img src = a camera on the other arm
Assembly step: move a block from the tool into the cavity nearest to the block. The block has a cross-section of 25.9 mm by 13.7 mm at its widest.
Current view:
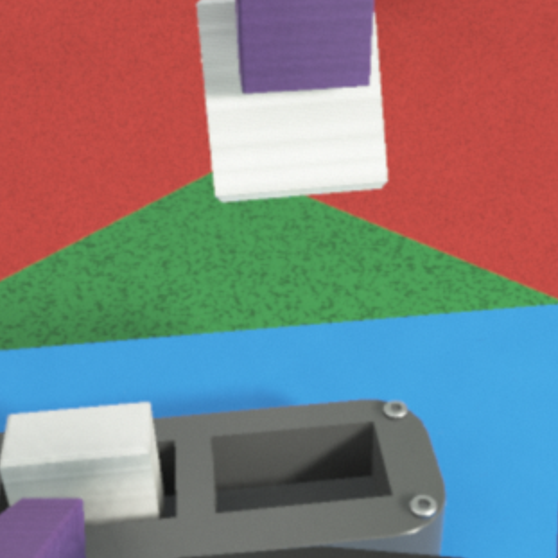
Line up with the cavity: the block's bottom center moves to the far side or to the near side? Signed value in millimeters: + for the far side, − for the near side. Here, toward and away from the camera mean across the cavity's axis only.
-0.5

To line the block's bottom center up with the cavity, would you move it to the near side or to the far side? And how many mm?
Near side, 0.5 mm

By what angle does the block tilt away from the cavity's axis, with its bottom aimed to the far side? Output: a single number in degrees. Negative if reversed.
-29

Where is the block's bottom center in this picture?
(298,195)

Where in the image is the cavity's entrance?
(298,465)

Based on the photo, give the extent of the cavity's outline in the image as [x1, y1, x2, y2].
[210, 421, 392, 513]

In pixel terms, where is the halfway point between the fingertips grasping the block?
(295,50)

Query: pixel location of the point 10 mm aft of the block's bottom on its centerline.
(293,130)

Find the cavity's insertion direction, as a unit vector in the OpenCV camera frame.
[0.01, 0.79, 0.61]

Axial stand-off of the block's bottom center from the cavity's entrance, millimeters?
58.4 mm

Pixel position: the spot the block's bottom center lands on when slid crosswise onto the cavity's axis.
(290,196)

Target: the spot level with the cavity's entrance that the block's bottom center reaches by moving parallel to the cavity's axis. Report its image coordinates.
(305,463)

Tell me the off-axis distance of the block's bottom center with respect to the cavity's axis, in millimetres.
1.4 mm
